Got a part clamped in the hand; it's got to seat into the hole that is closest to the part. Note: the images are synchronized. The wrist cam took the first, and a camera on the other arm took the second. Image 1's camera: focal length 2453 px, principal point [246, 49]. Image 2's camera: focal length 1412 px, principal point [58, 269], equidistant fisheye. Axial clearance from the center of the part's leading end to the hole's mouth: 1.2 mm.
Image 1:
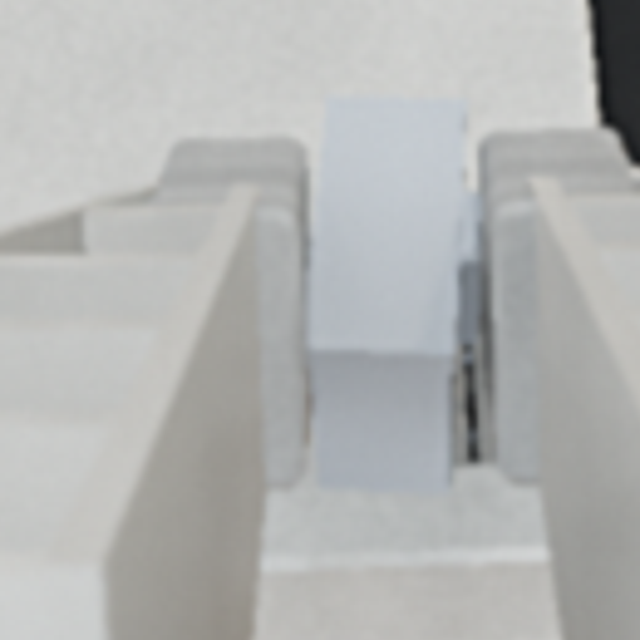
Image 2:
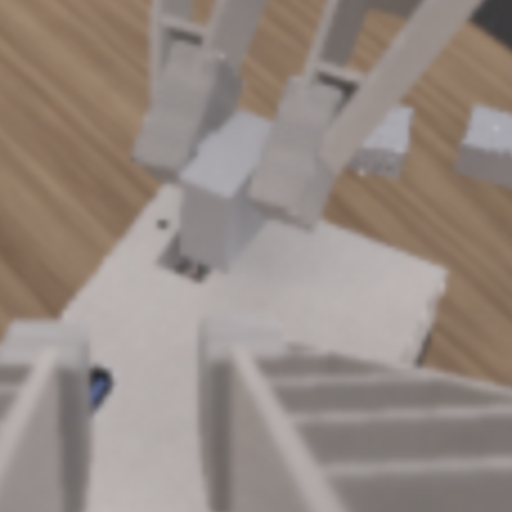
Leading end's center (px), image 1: [392, 376]
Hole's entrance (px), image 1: [444, 347]
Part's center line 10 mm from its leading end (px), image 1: [389, 288]
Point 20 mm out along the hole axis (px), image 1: [427, 174]
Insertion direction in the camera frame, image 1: [0.12, 0.62, 0.77]
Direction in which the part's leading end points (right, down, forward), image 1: [0.06, 0.66, 0.75]
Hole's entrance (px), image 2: [201, 240]
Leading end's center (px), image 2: [229, 232]
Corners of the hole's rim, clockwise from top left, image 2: [201, 199], [248, 217], [202, 284], [152, 264]
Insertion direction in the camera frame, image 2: [-0.03, 0.71, 0.70]
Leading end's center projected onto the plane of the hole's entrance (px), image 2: [228, 237]
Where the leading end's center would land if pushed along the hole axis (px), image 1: [393, 386]
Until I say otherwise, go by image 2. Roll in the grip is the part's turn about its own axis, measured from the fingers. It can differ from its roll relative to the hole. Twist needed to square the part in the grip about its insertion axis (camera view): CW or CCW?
CCW
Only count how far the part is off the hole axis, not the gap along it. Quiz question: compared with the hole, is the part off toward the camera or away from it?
Away from it
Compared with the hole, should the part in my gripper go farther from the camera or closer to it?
It should go closer to the camera.
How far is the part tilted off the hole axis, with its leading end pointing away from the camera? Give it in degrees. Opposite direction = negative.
1.4
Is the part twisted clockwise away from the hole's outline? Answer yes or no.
Yes
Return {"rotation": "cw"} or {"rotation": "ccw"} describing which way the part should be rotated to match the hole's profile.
{"rotation": "ccw"}
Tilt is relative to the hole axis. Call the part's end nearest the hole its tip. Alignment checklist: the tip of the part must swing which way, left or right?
left
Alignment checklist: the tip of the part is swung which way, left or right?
right
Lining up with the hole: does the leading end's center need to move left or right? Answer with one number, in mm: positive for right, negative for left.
-4
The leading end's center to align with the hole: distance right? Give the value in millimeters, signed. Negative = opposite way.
-4
